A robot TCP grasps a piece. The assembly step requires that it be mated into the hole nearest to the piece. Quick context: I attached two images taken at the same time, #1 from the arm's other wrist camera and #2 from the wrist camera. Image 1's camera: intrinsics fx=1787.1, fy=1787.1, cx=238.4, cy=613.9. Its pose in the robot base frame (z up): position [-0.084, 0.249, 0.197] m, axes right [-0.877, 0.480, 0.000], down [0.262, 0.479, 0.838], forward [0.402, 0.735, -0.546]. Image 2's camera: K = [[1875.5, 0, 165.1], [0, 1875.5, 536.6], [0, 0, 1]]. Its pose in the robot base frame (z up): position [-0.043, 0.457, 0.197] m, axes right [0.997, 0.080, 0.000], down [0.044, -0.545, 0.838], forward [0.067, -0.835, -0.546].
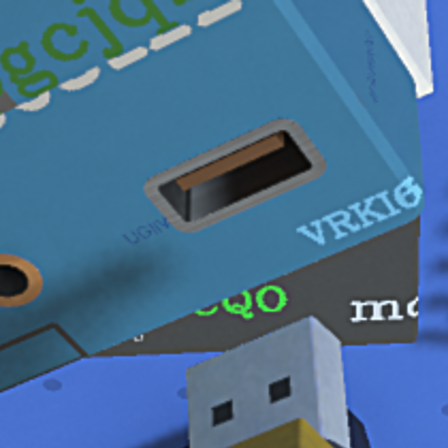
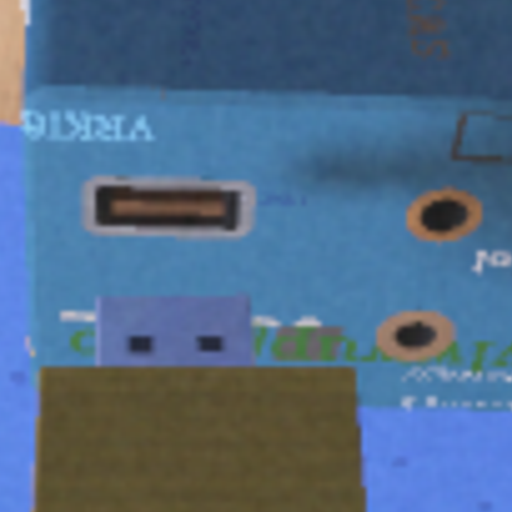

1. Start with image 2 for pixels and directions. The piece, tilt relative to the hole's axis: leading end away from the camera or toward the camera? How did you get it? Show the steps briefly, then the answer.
Leading end at (173, 315)
10 mm back along its center line: (176, 405)
If it were straight, that would be at (173, 417)
The difference has a component of 10.5 px toward the camera
At about 8.0 px/mm, that's 10.5 / 8.0 = 1.3 mm
Its tail end leans asin(1.3 / 10) = 7° that way, so its leading end points away from the camera
Answer: Away
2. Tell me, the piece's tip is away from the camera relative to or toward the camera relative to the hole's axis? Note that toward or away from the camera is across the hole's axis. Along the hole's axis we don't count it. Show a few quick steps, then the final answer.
Image 2: leading end at (173, 315), hole at (168, 207)
Image 1: leading end at (261, 353), hole at (234, 177)
Let g be the gap along the axis, d the offset away from image 2's camera, and s the offset to the right in image 2
s ≈ 0.4 mm
In image 2 it looks 8.3 mm out along the axis: 0.73 g + 0.68 d = 8.3
In image 1 it looks 13.6 mm out along the axis: 0.68 g - 0.61 d + 0.4 s = 13.6
Solving: g = 15.6 mm, d = -4.6 mm
Answer: Toward
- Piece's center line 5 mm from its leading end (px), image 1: (265, 406)
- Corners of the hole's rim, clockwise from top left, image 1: (155, 187), (285, 127), (314, 167), (186, 224)
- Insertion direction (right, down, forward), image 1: [0.00, -0.84, 0.55]
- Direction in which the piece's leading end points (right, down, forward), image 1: [-0.06, -0.90, 0.44]
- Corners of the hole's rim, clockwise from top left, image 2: (95, 185), (243, 189), (238, 229), (95, 225)
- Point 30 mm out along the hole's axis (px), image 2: (168, 499)
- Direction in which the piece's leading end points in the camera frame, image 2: [-0.02, -0.76, 0.65]
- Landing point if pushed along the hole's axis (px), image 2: (173, 169)
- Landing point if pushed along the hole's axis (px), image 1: (260, 213)
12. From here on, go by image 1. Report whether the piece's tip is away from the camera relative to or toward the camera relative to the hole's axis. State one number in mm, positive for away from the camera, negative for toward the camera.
4.1
